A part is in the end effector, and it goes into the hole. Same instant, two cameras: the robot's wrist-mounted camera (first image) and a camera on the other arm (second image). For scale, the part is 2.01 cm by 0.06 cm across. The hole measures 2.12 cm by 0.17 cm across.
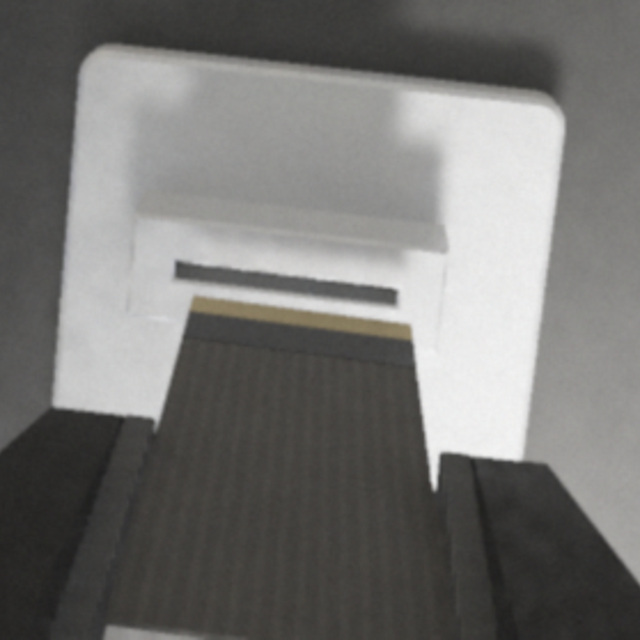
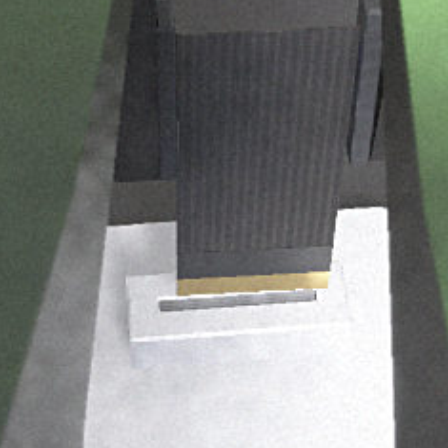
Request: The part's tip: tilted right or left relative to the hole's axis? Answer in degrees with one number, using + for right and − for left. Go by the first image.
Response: -0.8
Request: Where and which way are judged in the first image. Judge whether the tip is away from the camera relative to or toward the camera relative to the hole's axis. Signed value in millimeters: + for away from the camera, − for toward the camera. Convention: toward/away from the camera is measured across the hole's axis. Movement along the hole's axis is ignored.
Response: 1.0
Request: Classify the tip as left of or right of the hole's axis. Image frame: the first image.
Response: Right
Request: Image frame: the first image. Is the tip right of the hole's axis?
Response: Yes
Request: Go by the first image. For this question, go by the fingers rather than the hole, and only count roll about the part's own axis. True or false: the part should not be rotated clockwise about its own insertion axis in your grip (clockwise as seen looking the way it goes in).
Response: True
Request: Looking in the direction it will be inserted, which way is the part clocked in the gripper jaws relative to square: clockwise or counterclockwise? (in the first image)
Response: Clockwise
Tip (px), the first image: (301, 312)
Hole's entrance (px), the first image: (285, 284)
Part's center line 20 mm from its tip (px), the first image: (295, 405)
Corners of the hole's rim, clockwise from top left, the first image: (174, 262), (399, 289), (397, 306), (172, 279)
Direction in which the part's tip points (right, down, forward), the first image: [0.07, -0.12, 0.99]
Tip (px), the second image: (252, 290)
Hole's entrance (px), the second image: (237, 299)
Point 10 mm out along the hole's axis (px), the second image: (239, 259)
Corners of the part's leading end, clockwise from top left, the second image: (178, 292), (325, 284), (326, 288), (178, 296)
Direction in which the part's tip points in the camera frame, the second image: [0.00, 0.67, 0.74]
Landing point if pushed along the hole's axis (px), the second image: (251, 304)
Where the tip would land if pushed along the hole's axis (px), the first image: (303, 297)
